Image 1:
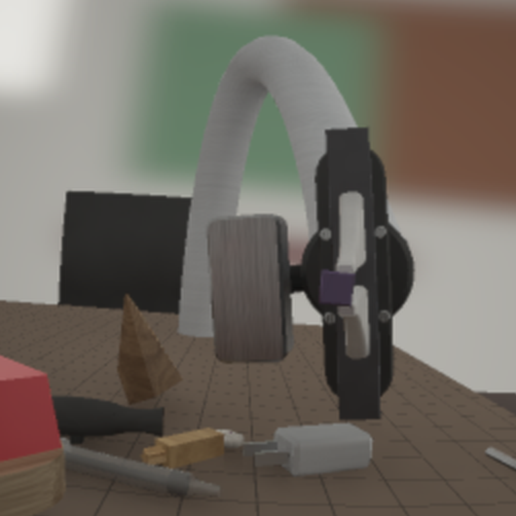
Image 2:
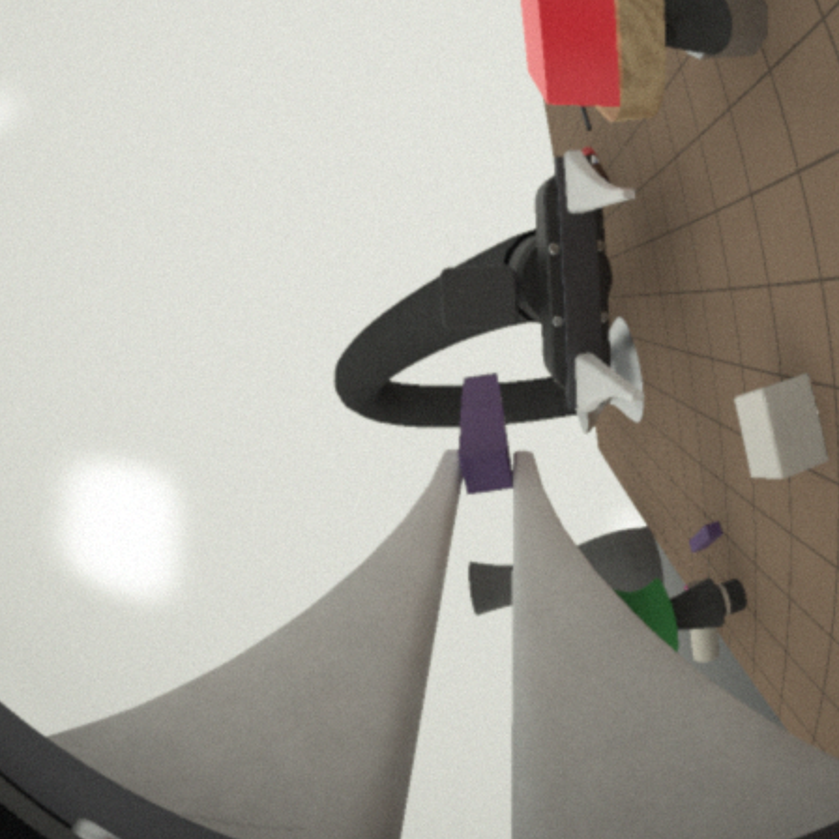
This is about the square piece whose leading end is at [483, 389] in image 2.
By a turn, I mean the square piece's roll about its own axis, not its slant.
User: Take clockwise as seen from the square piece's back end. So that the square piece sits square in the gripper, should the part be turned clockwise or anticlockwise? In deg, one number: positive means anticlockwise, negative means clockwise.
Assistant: -9

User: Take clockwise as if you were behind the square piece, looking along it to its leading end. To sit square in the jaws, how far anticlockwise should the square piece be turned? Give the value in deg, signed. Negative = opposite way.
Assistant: -9

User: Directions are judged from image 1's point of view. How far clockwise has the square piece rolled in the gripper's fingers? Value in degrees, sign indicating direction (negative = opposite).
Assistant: 9
